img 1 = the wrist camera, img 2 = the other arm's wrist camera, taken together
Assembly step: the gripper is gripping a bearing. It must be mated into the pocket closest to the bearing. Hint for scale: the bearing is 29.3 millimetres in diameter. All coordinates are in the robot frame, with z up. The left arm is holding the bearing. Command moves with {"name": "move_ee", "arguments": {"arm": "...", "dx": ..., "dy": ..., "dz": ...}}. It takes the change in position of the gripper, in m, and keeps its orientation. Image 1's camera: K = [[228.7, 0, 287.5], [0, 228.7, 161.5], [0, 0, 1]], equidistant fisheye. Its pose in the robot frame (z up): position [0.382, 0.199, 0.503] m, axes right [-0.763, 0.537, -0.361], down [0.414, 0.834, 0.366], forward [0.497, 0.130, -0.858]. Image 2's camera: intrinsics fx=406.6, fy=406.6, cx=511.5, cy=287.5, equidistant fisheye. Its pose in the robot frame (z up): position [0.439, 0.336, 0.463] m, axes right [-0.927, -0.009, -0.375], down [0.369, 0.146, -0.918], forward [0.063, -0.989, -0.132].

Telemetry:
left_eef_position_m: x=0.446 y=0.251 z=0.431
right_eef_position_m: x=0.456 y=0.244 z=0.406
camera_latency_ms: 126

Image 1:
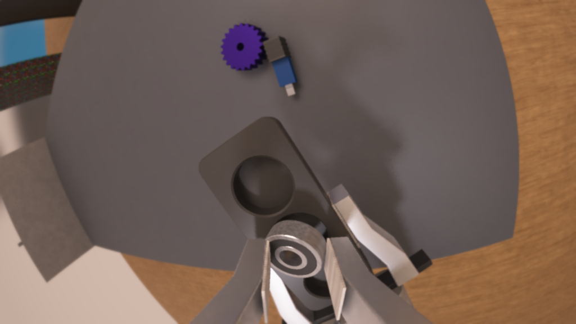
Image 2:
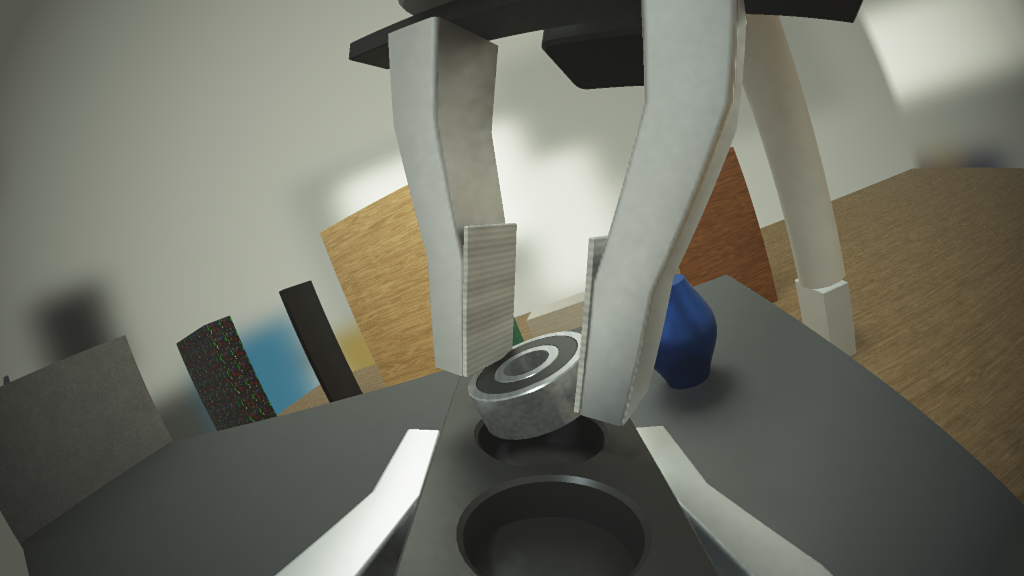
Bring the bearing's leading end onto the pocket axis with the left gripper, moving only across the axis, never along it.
{"name": "move_ee", "arguments": {"arm": "left", "dx": 0.000, "dy": 0.003, "dz": 0.000}}
